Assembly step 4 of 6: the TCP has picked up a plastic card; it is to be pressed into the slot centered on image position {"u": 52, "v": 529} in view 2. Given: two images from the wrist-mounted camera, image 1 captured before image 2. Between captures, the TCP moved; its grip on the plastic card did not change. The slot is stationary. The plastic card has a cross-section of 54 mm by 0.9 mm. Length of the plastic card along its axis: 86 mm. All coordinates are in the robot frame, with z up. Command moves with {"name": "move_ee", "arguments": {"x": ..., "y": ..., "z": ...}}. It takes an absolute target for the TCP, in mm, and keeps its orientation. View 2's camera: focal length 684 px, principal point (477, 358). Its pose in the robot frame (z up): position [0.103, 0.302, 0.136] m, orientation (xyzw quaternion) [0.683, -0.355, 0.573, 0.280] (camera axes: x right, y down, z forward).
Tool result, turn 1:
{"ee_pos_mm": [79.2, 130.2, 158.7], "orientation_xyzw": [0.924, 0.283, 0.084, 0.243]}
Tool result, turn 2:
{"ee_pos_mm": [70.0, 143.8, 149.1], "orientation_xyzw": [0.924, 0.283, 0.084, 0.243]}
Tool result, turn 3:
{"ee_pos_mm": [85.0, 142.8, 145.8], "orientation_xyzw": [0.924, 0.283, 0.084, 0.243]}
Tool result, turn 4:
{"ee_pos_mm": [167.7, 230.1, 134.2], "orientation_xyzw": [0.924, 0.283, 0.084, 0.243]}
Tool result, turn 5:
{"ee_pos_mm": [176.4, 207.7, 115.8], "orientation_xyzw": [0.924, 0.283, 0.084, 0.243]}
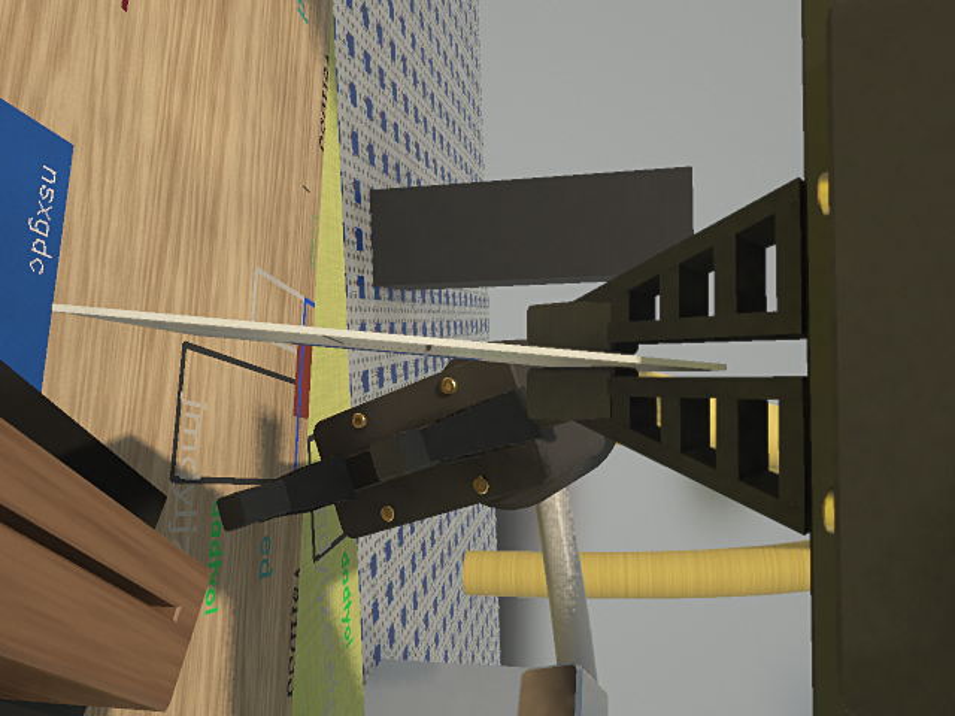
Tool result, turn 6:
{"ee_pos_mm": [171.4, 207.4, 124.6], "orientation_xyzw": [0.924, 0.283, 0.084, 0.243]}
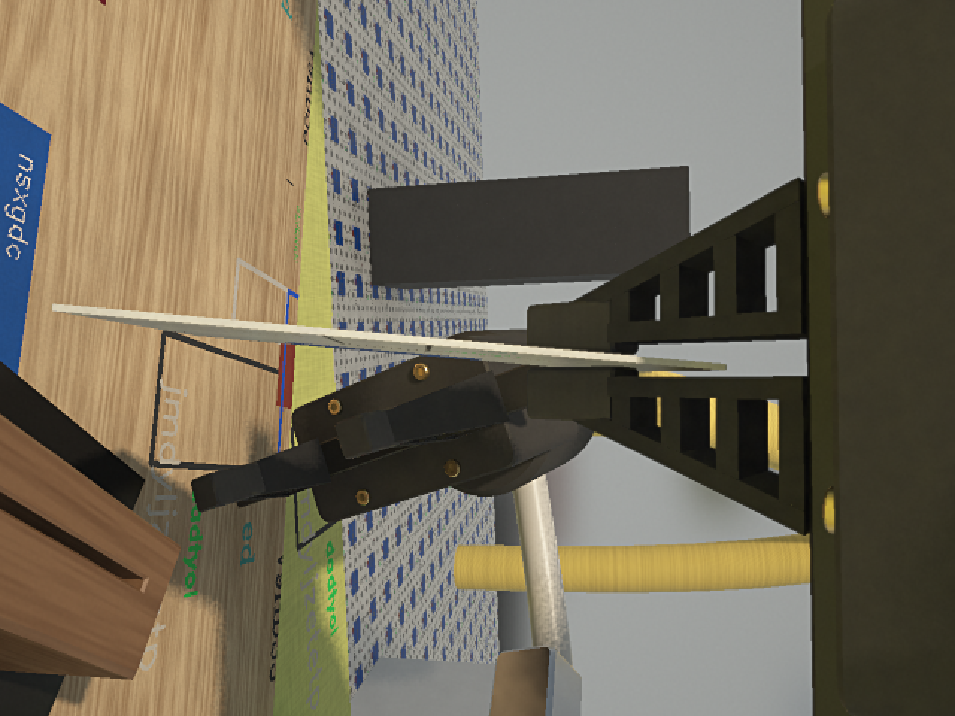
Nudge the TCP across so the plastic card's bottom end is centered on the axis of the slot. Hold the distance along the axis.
{"name": "move_ee", "arguments": {"x": 143.7, "y": 188.6, "z": 124.6}}
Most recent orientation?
[0.924, 0.283, 0.084, 0.243]
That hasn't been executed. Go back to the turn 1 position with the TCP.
{"name": "move_ee", "arguments": {"x": 79.2, "y": 130.2, "z": 158.7}}
